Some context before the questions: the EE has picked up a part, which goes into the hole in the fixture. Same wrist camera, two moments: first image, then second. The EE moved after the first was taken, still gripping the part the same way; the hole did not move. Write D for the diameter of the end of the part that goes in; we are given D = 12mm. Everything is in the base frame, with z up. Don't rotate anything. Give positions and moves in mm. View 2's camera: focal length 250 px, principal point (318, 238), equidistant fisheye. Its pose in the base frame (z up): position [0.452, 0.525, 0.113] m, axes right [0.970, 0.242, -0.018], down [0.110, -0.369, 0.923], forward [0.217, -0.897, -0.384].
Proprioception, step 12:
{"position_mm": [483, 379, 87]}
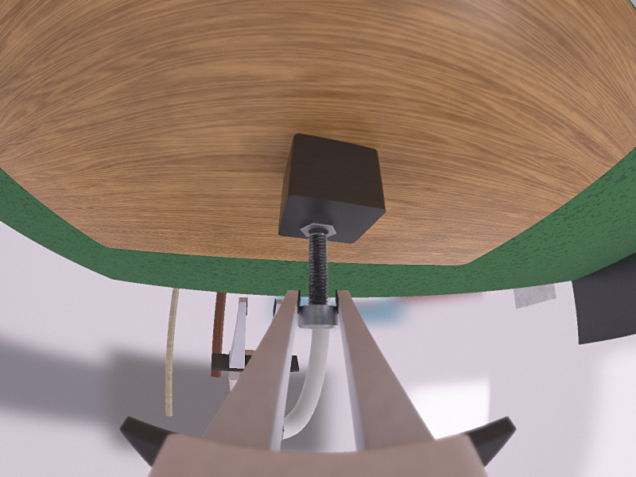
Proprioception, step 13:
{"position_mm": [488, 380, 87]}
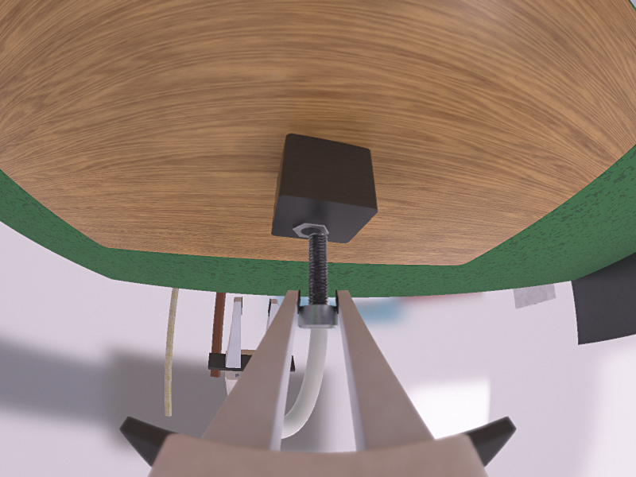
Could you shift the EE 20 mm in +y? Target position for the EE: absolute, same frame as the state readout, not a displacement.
[488, 400, 87]
